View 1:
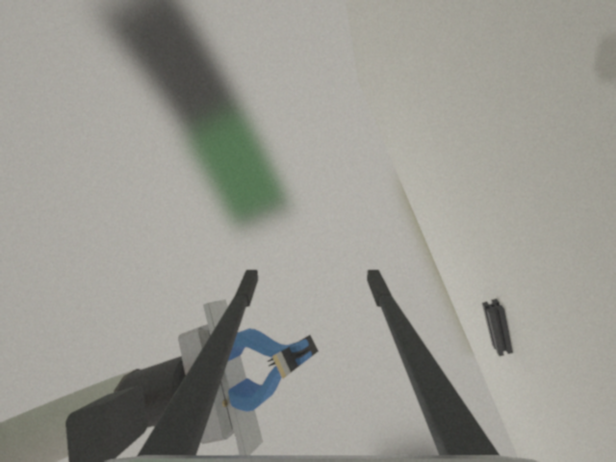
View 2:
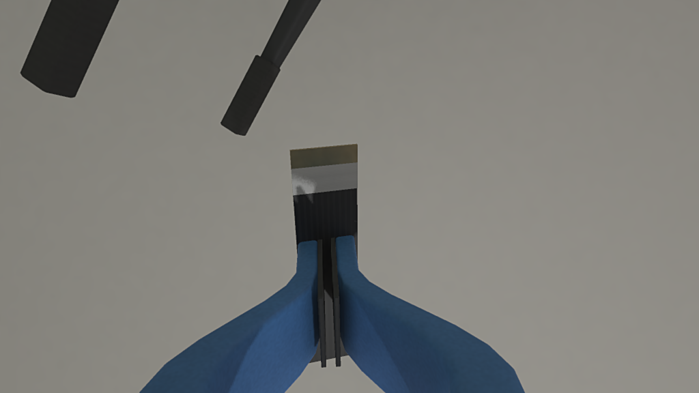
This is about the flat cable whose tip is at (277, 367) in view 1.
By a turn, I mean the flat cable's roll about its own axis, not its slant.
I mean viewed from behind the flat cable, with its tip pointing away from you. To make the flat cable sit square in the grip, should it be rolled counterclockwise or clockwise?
counterclockwise
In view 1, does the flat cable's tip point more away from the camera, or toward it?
toward
